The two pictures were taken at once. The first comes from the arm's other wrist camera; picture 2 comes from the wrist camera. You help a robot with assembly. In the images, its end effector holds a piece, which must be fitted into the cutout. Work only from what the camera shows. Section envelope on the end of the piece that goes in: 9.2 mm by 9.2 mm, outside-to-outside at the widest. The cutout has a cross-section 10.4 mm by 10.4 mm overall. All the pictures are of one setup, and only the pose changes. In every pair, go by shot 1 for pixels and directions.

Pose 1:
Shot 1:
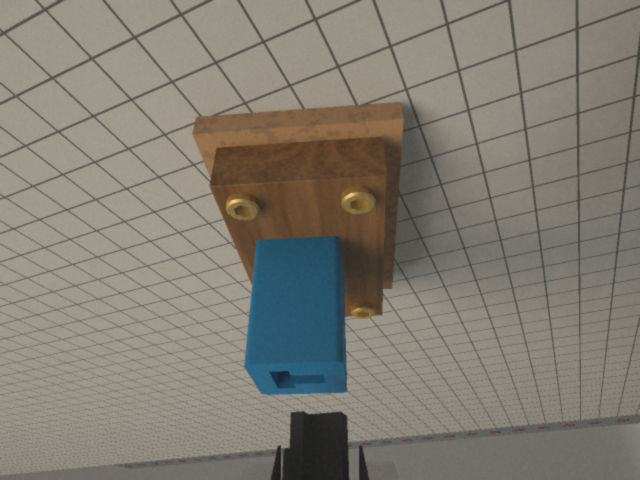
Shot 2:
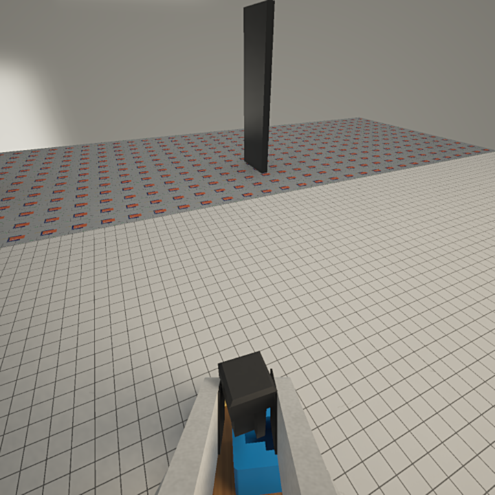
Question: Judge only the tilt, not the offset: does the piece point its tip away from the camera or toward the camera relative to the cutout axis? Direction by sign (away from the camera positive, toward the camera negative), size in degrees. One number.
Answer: -2

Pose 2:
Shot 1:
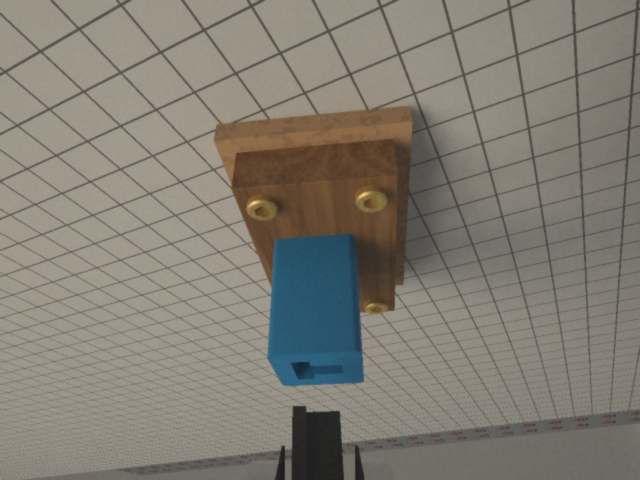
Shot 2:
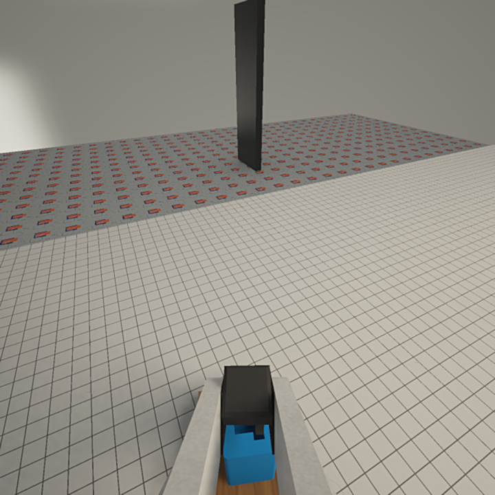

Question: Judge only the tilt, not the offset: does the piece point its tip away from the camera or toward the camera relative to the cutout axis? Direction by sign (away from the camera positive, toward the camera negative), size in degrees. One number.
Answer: 9

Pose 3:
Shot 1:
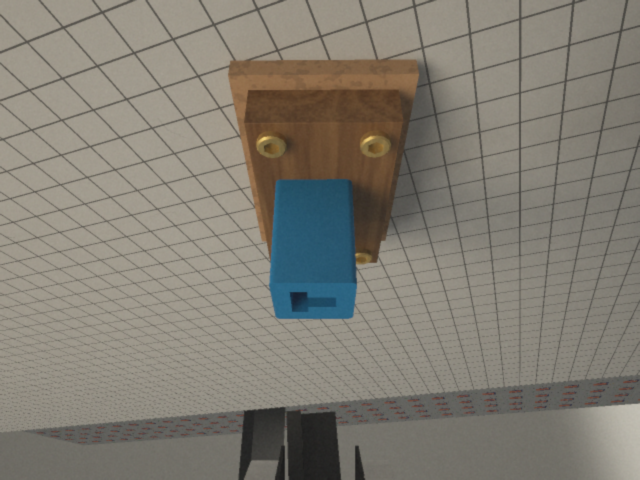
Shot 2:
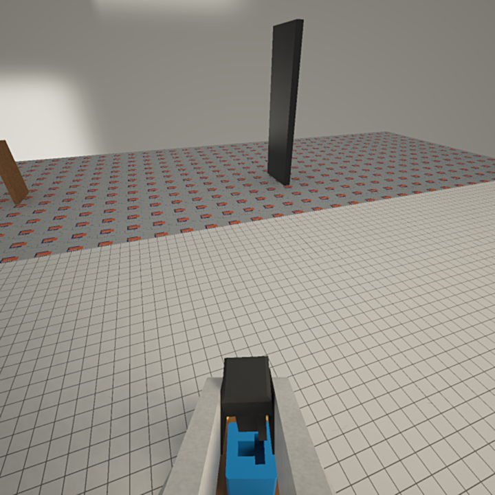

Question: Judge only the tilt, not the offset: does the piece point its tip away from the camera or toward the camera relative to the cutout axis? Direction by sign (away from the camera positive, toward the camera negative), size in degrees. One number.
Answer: 2

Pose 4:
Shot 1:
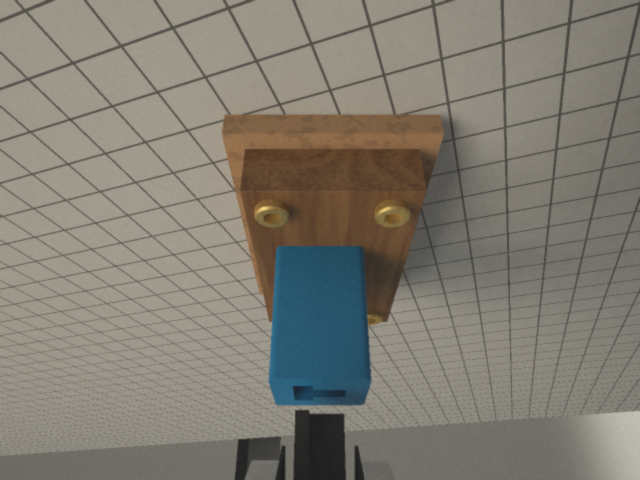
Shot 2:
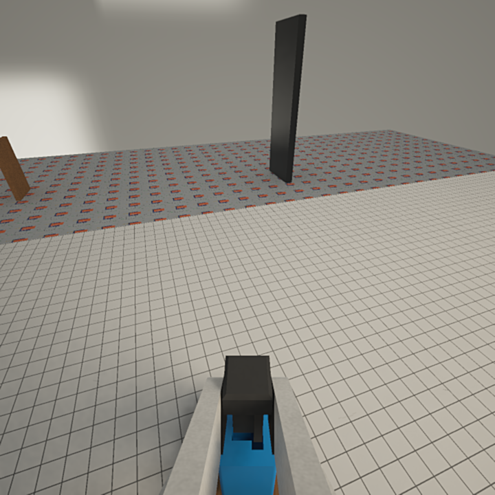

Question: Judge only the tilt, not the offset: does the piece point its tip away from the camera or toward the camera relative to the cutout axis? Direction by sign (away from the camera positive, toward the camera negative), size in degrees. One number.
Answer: 0

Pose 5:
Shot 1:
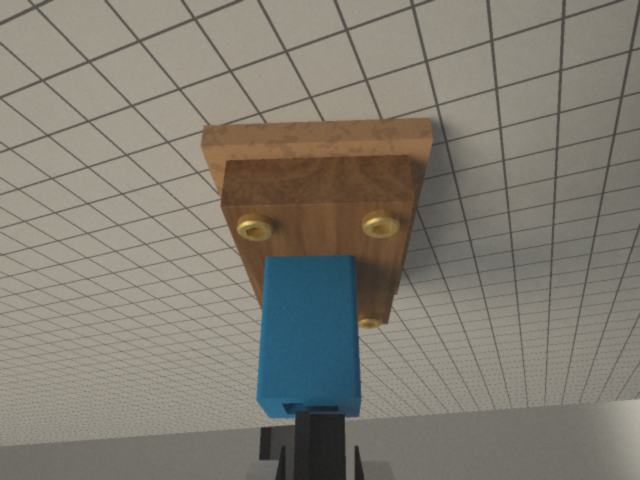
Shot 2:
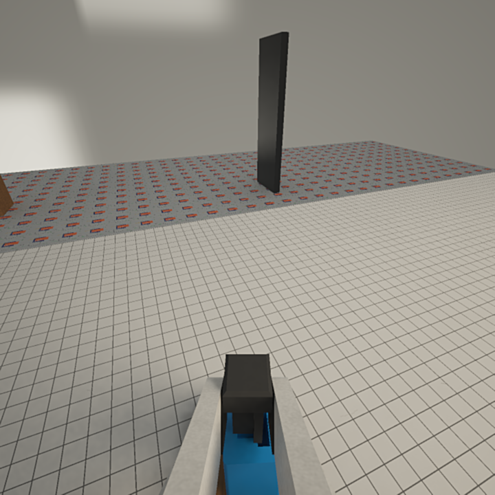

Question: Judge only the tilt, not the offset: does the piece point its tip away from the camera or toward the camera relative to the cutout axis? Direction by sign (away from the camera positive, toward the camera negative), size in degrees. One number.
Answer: 0

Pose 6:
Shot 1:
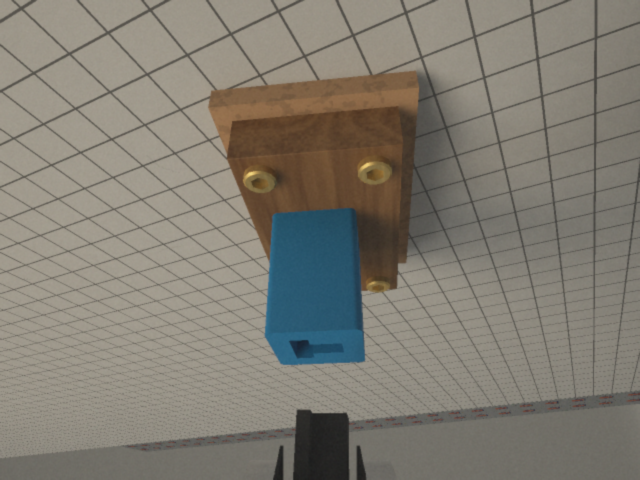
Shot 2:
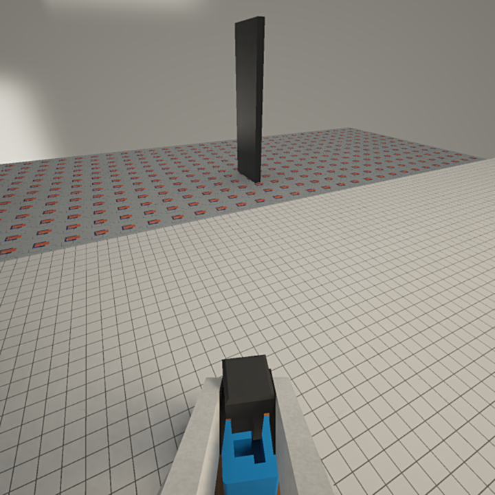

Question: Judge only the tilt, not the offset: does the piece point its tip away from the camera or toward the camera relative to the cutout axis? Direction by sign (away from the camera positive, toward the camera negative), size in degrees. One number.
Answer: 1
